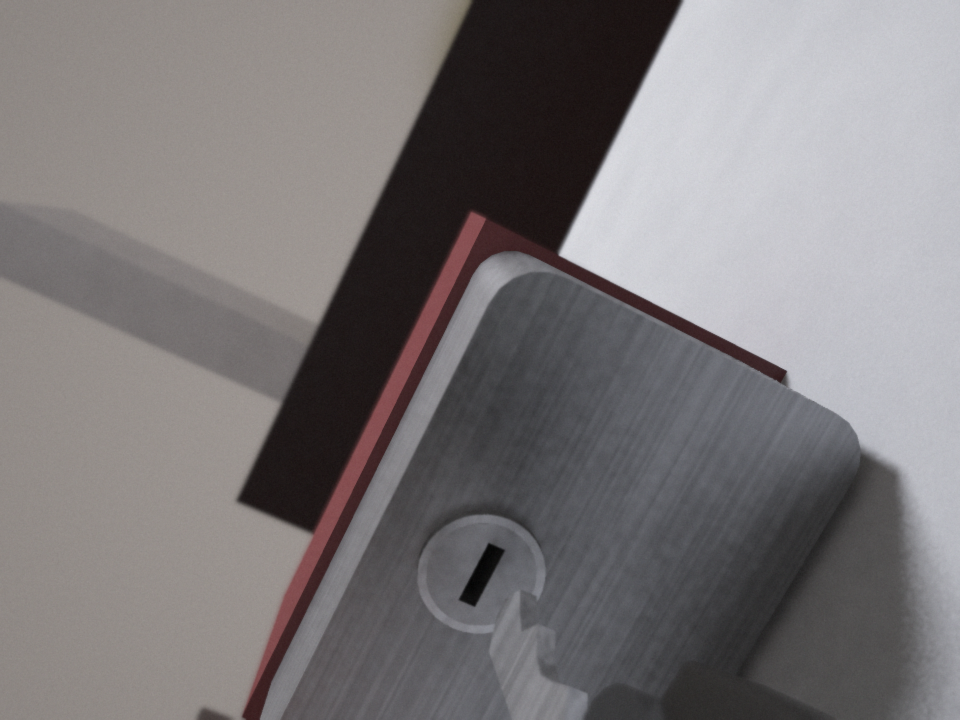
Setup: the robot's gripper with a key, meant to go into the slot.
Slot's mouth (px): [481, 575]
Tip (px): [508, 611]
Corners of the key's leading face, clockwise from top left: [505, 599], [520, 605], [511, 624], [495, 617]
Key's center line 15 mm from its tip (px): [534, 674]
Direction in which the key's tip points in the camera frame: [-0.15, -0.14, 0.98]
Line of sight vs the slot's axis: 27°
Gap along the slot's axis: 7.3 mm
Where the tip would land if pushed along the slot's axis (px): [503, 583]

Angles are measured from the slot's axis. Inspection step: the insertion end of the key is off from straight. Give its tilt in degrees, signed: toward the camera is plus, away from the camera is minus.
-3°

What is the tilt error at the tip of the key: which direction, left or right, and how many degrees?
Left, 6°

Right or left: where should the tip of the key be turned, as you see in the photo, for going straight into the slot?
right

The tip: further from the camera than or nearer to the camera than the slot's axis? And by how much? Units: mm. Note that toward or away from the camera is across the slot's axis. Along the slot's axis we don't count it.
1.8 mm further
